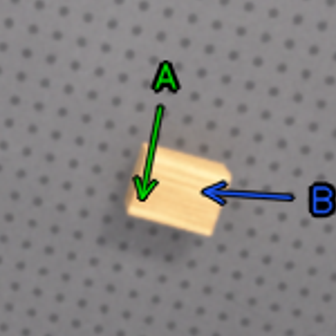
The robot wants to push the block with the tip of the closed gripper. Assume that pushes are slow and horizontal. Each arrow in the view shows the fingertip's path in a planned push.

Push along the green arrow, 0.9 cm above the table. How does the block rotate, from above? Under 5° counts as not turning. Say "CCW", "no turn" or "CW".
CCW

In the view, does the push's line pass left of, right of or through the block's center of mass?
Left of it

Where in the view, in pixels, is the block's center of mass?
[176, 188]

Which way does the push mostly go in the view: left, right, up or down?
down

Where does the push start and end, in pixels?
From [160, 107] to [142, 197]
